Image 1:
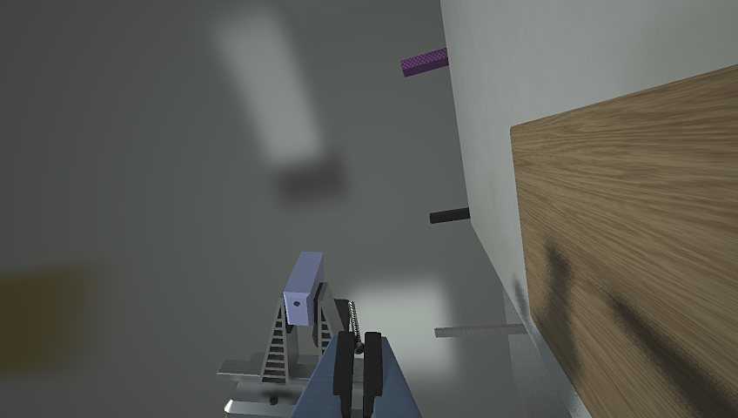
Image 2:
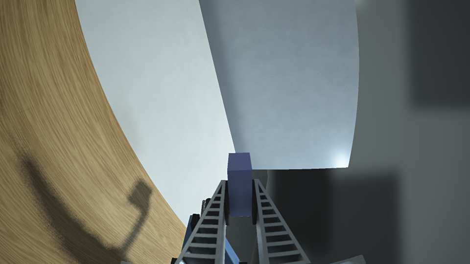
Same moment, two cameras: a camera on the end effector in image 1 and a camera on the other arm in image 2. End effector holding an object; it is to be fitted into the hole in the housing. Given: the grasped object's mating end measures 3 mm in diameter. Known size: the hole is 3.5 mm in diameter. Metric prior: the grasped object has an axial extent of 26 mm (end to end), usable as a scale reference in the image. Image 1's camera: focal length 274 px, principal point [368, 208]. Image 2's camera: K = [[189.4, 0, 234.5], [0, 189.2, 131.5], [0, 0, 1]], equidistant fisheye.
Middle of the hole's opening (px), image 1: [297, 303]
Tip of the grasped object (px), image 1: [351, 303]
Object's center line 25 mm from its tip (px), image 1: [358, 349]
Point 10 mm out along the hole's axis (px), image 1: [291, 319]
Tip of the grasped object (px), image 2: [204, 201]
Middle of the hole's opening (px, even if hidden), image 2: [240, 201]
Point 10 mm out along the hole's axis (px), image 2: [240, 211]
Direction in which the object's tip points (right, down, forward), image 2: [0.19, -0.92, -0.35]
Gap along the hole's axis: 6.5 mm
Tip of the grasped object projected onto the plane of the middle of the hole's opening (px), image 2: [203, 194]
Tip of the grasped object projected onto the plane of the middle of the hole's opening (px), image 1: [352, 293]
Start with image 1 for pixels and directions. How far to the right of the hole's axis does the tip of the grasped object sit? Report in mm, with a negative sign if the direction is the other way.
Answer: 25.6
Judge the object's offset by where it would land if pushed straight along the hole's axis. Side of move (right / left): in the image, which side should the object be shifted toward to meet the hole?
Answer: Left
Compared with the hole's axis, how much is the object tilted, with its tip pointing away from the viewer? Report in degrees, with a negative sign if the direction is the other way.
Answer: 5.6
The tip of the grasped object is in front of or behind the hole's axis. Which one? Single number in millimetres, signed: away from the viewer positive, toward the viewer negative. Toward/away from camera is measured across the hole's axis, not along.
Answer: -15.5
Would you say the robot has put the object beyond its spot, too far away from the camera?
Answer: No
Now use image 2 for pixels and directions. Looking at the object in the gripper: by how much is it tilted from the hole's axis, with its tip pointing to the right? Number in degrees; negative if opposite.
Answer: 12.3
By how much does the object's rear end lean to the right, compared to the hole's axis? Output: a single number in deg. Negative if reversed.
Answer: -12.3
